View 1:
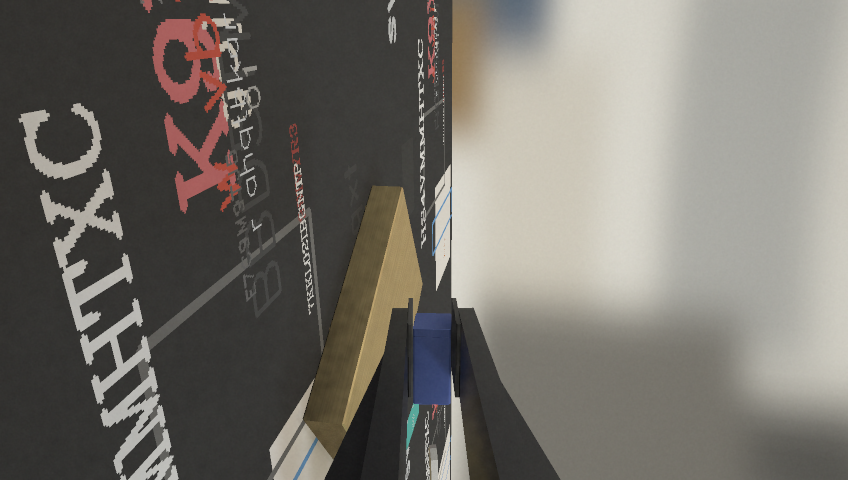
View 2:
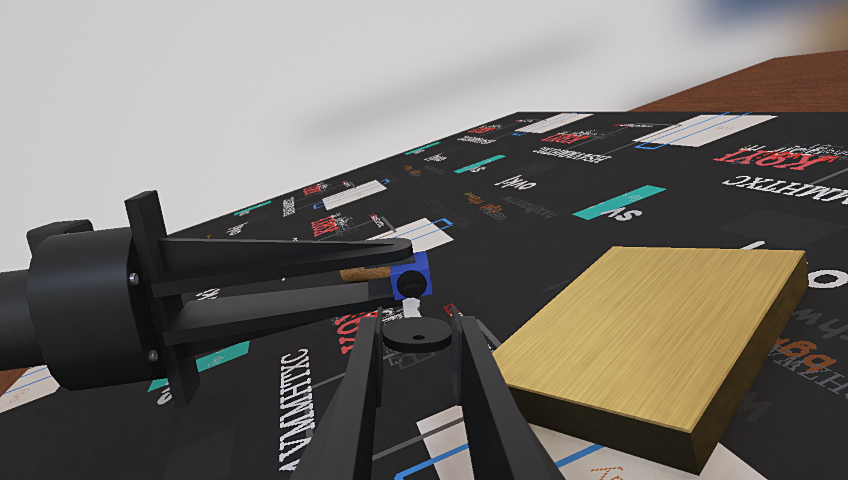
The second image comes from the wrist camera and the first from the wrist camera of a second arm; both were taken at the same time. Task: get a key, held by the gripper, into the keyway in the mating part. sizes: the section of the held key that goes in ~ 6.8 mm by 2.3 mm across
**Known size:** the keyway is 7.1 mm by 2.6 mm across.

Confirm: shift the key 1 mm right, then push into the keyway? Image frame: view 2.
Not yet. Tilt the key's tail end 2.4 degrees left, pivoting on its tip. Roll it 9.4 degrees counterclockwise, as seen from its tail end. Then make that move, and push it straight in.
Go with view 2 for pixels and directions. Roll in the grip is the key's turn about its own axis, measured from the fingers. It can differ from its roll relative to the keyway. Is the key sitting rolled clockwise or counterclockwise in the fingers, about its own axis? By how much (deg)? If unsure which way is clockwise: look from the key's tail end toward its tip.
0.0 degrees
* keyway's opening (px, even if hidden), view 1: [432, 393]
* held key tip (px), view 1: [432, 446]
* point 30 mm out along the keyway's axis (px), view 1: [431, 474]
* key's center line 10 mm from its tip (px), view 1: [433, 472]
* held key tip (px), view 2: [410, 300]
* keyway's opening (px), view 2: [411, 284]
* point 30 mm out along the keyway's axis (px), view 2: [413, 312]
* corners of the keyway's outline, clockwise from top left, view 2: [403, 283], [419, 280], [420, 285], [404, 288]
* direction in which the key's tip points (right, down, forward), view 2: [-0.08, -0.23, 0.97]
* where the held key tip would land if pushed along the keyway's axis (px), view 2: [409, 284]
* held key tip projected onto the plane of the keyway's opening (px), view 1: [433, 394]
